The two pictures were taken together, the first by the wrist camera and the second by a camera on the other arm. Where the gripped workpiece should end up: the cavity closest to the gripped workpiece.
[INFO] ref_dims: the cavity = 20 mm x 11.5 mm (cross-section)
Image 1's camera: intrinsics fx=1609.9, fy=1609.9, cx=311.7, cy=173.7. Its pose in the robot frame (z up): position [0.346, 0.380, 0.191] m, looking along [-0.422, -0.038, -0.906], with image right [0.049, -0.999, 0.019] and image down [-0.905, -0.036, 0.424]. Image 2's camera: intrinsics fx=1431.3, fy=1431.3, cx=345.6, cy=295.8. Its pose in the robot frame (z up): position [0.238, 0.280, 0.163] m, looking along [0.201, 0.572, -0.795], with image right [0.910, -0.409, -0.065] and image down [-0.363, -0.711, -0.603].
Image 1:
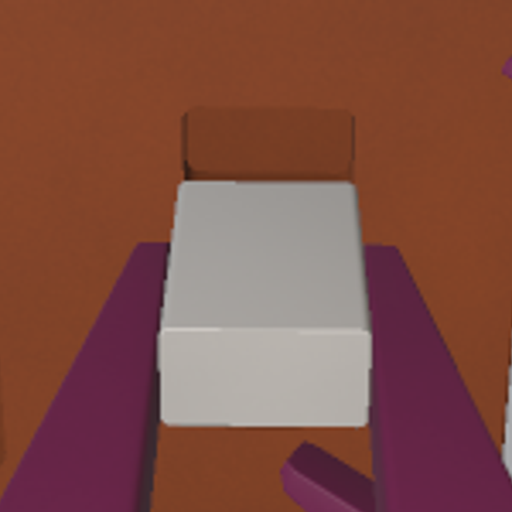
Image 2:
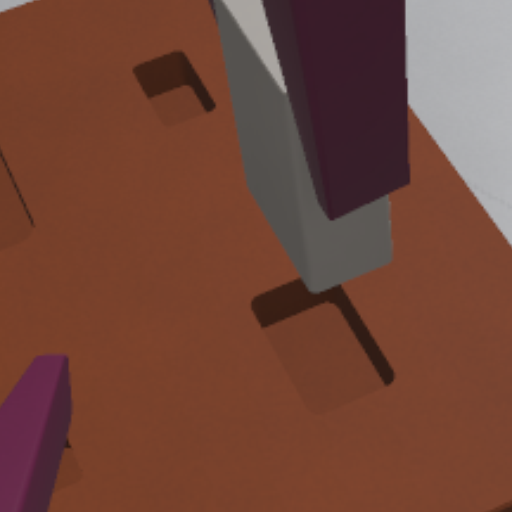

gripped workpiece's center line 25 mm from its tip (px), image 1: (265, 350)
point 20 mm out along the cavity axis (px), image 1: (267, 231)
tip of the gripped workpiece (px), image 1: (267, 225)

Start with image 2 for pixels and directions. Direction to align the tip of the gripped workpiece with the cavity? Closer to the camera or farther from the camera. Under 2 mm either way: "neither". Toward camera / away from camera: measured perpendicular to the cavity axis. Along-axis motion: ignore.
neither
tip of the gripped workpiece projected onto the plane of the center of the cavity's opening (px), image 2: (332, 334)
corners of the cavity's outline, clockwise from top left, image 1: (182, 106), (356, 108), (352, 198), (183, 196)
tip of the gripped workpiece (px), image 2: (318, 221)
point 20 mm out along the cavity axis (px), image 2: (307, 235)
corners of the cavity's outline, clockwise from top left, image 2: (246, 299), (328, 265), (399, 380), (312, 418)
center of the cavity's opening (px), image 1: (268, 153)
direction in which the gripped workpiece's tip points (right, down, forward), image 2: [0.06, 0.60, 0.80]
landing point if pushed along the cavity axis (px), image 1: (268, 141)
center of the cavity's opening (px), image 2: (321, 339)

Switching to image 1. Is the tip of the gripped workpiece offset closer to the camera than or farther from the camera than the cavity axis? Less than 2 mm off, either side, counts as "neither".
neither

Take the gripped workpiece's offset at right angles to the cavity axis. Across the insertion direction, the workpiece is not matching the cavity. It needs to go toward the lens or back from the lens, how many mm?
Back from the lens, 1.5 mm.
